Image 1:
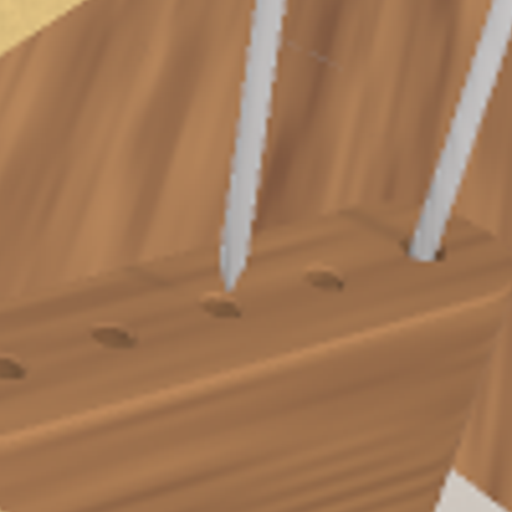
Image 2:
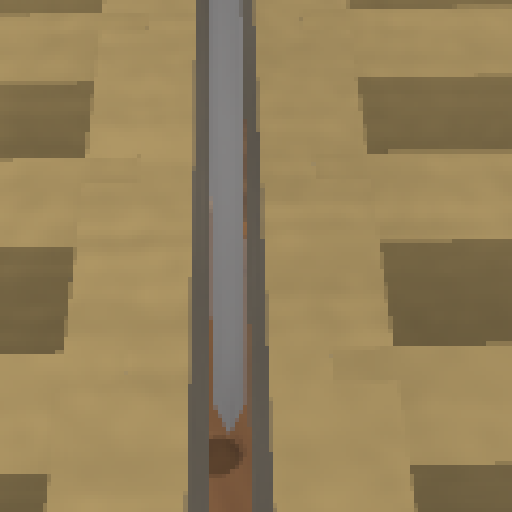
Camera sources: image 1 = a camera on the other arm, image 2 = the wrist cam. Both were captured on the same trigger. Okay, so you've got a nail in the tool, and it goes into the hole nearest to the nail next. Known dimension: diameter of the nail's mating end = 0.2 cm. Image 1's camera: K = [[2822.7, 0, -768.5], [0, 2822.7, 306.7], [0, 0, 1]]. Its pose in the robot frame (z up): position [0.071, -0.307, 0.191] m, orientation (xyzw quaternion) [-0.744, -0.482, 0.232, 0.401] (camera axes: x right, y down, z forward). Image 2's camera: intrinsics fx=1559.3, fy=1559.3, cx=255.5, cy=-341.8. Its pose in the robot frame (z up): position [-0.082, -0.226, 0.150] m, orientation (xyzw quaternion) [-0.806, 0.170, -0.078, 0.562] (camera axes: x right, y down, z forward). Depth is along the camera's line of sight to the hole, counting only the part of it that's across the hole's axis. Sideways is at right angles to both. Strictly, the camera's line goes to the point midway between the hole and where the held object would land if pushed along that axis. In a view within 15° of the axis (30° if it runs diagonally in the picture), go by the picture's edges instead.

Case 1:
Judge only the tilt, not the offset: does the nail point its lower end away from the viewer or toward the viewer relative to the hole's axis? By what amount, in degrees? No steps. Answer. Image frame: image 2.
away, 9 deg

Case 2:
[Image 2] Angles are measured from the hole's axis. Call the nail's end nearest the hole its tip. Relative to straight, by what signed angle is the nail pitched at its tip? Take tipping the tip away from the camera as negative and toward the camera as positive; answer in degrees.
-9°

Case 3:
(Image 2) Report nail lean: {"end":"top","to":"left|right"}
{"end":"top","to":"right"}

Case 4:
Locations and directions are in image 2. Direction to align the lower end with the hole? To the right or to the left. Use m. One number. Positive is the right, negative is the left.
-0.0009

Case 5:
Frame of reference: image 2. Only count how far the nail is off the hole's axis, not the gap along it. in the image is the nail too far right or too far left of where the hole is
too far right

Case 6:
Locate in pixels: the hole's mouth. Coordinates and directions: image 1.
(221, 305)

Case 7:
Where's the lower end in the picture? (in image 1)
(228, 290)

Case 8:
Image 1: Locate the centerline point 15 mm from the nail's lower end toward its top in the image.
(250, 138)

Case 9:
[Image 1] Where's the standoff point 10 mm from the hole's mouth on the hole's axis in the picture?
(251, 201)

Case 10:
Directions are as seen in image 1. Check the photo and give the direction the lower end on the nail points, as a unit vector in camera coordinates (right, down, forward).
[0.11, 0.77, 0.63]

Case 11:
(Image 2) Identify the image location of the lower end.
(229, 430)

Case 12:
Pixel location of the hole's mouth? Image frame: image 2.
(217, 452)

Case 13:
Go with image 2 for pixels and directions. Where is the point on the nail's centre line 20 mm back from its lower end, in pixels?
(227, 221)

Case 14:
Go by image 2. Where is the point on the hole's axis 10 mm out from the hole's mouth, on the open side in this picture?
(205, 334)

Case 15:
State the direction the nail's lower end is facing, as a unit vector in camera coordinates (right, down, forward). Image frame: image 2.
[0.00, 0.87, 0.50]

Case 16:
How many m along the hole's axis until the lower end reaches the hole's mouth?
0.0022 m

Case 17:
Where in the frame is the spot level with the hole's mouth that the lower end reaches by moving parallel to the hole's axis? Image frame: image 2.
(231, 455)

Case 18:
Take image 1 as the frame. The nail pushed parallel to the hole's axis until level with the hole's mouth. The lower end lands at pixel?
(222, 312)
